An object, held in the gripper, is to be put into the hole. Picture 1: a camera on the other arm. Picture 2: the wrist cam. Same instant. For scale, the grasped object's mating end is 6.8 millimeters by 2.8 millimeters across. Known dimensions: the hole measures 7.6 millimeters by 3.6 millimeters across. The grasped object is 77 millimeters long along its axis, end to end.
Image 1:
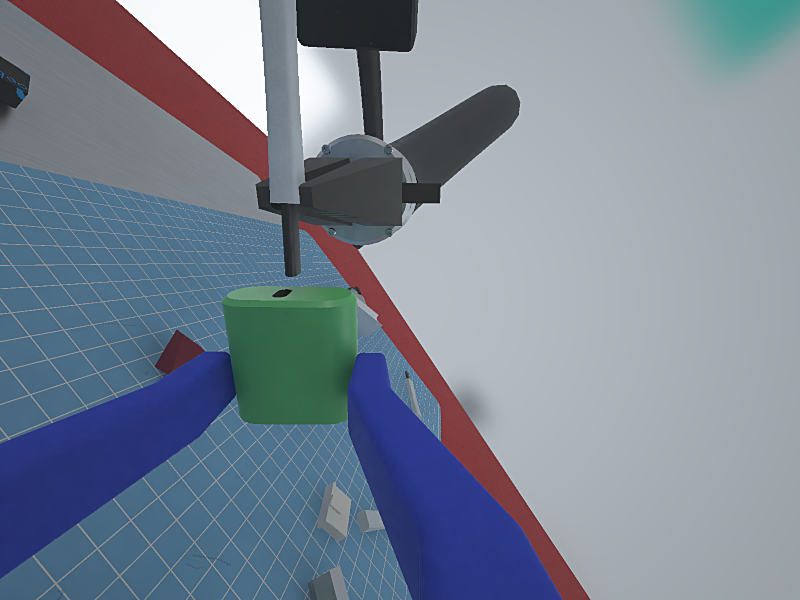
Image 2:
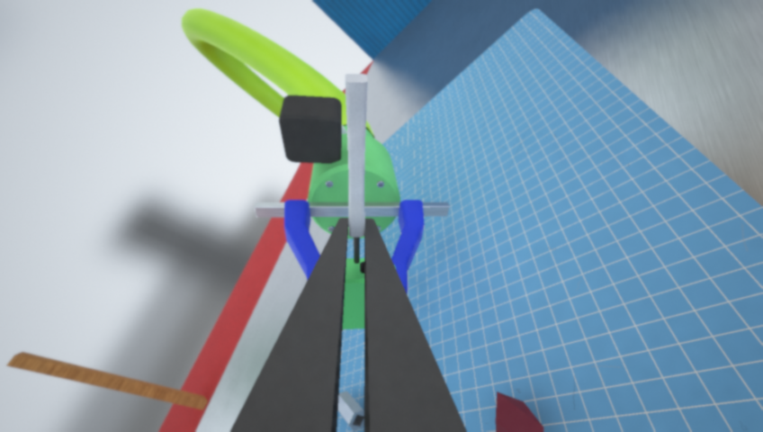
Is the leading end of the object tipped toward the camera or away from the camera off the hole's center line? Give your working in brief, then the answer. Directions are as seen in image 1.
Leading end at (293, 274)
50 mm back along its center line: (280, 45)
If it were straight, that would be at (273, 41)
The difference has a component of 2.9 px away from the camera
At about 2.03 px/mm, that's 2.9 / 2.03 = 1.4 mm
Its rear end leans asin(1.4 / 50) = 2° that way, so its leading end points toward the camera
So: Toward
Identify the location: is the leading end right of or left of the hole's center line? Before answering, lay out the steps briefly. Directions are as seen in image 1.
Leading end at (293, 274), hole at (282, 293)
Gap along the axis ≈ 5.2 mm
Pushed straight in, it lands at (295, 293)
Its miss has a component of 12.5 px right
Scale that way ≈ 4.04 px/mm
Offset = 12.5 / 4.04 = 3.1 mm
So: Right
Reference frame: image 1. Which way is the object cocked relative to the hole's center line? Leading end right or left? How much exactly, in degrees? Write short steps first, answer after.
Leading end at (293, 274)
50 mm back along its center line: (280, 45)
If it were straight, that would be at (273, 41)
The difference has a component of 6.6 px right
At about 5.08 px/mm, that's 6.6 / 5.08 = 1.3 mm
Its rear end leans asin(1.3 / 50) = 1° that way, so its leading end points left
So: Left, 1°
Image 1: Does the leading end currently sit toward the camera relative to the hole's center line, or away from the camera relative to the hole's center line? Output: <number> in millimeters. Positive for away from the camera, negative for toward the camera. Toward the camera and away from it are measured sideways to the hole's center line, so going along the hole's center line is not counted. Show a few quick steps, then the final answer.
Image 1: leading end at (293, 274), hole at (282, 293)
Image 2: leading end at (356, 258), hole at (364, 267)
Let g be the gap along the axis, d the offset away from image 1's camera, and s the offset to the right in image 1
s ≈ 3.1 mm
In image 1 it looks 4.6 mm out along the axis: 0.96 g + 0.27 d = 4.6
In image 2 it looks 3.9 mm out along the axis: 0.71 g - 0.65 d - 0.28 s = 3.9
Solving: g = 5.2 mm, d = -1.6 mm
So: -1.6
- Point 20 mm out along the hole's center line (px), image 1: (274, 214)
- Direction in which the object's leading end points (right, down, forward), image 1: [-0.03, 0.96, 0.26]
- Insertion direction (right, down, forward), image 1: [-0.02, 0.95, 0.30]
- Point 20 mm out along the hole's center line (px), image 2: (365, 233)
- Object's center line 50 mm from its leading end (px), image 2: (356, 159)
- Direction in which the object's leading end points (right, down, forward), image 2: [-0.05, 0.79, 0.61]
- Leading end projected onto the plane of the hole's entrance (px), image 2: (356, 266)
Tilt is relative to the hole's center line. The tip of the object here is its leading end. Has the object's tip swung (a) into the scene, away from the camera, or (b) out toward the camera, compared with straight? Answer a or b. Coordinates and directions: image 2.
a
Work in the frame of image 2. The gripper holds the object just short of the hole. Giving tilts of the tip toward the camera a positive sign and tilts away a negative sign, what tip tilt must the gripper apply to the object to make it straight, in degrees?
+2°
